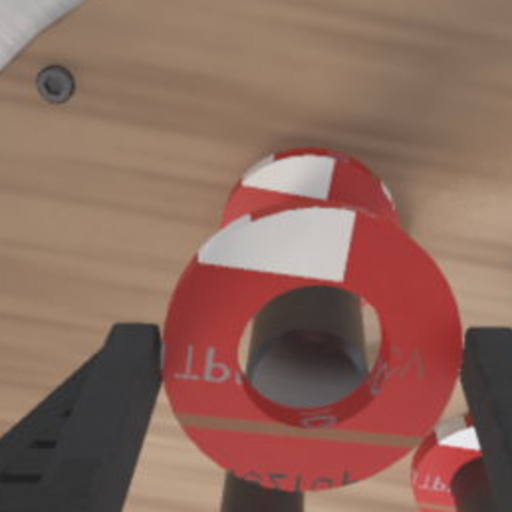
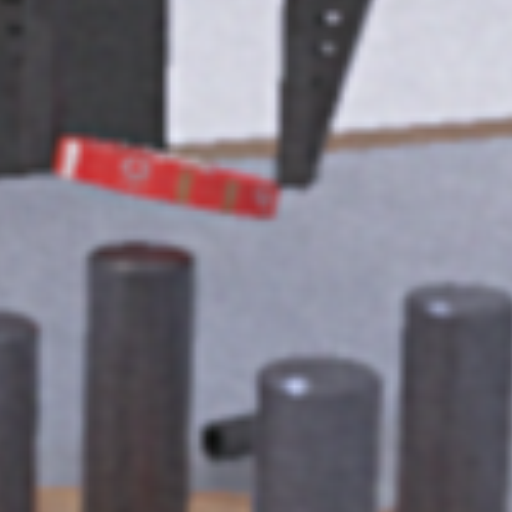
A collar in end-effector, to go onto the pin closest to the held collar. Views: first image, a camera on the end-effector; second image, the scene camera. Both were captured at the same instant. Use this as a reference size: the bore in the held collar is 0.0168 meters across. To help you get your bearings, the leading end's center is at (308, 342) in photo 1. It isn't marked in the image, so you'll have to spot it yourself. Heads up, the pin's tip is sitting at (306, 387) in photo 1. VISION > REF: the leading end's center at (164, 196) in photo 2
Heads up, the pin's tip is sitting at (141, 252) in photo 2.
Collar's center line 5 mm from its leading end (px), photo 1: (314, 358)
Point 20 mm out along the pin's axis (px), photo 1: (304, 496)
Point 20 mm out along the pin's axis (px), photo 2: (145, 115)
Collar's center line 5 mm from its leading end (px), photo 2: (171, 162)
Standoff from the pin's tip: 6.2 mm
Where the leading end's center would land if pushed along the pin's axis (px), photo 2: (163, 237)
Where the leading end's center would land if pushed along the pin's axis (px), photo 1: (309, 315)
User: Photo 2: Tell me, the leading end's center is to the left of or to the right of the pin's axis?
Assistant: Right
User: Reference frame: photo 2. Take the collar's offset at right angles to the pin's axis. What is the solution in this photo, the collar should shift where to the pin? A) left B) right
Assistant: A
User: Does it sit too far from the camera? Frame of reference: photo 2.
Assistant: Yes.
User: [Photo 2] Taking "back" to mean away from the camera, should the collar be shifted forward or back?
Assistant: forward
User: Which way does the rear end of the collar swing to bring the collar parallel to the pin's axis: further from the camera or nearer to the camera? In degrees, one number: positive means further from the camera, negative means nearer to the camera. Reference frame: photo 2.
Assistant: -8.6
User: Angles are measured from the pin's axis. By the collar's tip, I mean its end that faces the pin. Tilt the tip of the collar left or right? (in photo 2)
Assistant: Right
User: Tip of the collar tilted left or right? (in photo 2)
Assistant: Left
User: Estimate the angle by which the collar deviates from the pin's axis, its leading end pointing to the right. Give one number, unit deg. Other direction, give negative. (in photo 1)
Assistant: -7.7
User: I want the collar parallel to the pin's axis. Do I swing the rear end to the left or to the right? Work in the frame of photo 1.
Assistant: Left
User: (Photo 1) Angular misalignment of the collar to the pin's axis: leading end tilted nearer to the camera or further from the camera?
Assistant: Further
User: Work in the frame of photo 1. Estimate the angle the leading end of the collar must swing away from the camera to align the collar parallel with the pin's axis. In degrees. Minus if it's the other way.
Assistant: -11.1
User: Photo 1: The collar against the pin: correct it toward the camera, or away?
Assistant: away
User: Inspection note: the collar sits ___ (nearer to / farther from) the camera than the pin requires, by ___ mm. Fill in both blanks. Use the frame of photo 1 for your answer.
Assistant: Nearer to, 10.7 mm
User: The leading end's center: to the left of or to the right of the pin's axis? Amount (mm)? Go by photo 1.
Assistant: Right, 0.2 mm
